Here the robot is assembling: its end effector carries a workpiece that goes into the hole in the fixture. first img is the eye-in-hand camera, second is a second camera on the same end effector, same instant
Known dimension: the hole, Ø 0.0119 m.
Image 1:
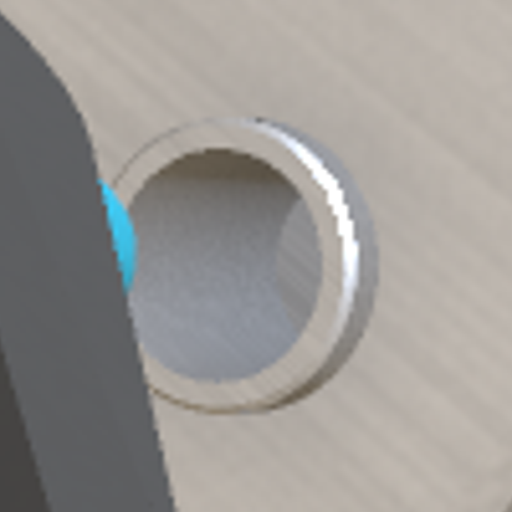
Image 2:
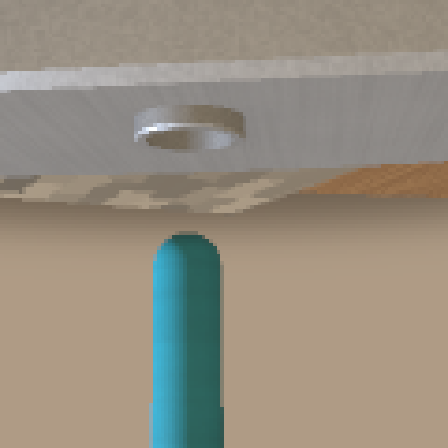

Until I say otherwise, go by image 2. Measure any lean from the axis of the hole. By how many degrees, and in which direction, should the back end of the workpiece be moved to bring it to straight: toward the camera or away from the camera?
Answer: 6°, away from the camera

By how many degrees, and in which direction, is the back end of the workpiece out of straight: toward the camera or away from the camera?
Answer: 6°, toward the camera

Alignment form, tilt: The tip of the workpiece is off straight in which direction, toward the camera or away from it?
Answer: The tip is off straight by 6° away from the camera.

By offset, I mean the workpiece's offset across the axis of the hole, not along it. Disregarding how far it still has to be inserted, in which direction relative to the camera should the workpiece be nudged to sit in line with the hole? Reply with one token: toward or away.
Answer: toward

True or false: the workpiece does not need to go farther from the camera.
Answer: True
